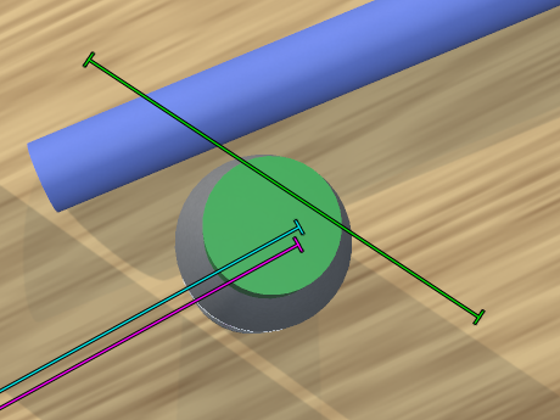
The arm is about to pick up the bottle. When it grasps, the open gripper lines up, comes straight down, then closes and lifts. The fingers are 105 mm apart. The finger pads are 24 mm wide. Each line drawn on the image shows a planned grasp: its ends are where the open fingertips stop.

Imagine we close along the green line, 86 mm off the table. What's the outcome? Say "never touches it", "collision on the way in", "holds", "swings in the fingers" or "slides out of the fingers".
holds
